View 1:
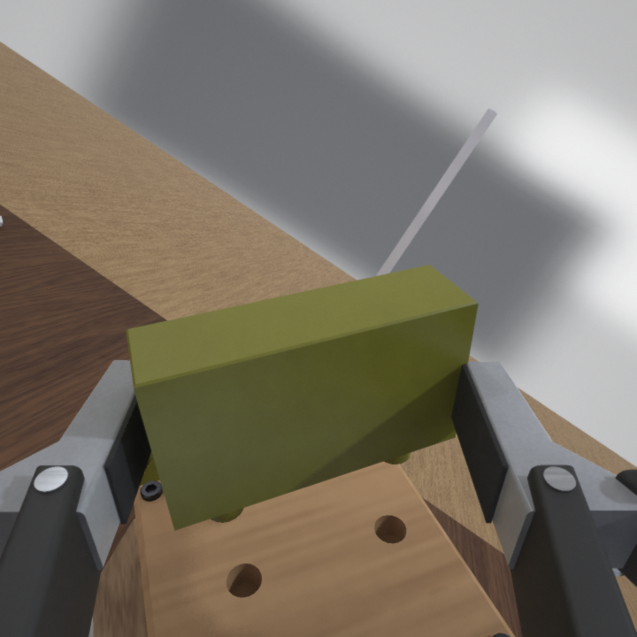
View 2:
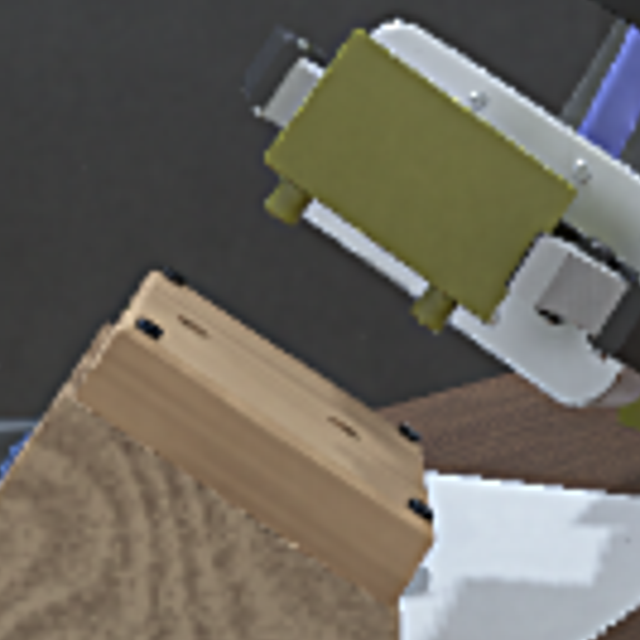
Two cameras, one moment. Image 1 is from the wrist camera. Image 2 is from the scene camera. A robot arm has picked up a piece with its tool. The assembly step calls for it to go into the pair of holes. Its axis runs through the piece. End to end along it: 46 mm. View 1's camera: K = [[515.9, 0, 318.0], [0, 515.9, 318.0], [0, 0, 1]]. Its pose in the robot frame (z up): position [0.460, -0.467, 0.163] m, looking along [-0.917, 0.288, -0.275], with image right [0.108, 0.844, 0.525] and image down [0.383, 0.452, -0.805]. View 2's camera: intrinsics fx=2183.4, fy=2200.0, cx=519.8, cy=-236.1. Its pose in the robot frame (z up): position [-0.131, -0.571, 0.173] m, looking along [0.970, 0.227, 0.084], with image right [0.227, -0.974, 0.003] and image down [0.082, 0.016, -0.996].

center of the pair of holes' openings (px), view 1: (320, 553)
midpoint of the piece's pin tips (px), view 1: (313, 478)
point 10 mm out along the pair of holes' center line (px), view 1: (321, 529)
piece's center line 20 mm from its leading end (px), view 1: (310, 415)
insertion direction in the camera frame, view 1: [-0.01, 0.84, 0.54]
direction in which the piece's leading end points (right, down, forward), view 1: [0.02, 0.84, 0.55]
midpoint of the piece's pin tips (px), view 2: (351, 270)
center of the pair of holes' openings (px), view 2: (269, 377)
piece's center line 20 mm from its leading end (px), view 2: (402, 198)
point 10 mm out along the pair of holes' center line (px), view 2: (293, 340)
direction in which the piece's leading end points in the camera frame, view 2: [-0.58, 0.80, -0.12]
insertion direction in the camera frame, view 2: [-0.55, 0.83, -0.12]
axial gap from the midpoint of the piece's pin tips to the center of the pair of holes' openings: 30.5 mm
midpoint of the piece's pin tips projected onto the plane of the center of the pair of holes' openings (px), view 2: (277, 383)
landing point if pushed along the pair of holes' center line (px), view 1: (312, 556)
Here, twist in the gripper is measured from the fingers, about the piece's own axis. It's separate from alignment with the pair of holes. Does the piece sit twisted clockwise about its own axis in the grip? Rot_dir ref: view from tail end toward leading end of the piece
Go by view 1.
no
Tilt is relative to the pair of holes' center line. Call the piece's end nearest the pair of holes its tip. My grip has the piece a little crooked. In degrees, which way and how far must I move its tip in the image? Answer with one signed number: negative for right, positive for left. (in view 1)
2°
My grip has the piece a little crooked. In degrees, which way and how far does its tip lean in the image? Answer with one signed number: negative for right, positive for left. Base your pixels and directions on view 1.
-2°
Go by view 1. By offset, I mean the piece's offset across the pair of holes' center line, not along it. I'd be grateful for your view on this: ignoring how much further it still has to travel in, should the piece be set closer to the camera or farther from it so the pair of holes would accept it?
farther
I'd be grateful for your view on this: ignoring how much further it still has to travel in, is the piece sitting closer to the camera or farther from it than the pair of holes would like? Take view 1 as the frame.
closer
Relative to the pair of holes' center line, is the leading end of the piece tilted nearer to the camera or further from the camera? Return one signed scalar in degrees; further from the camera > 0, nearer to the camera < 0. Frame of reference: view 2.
0
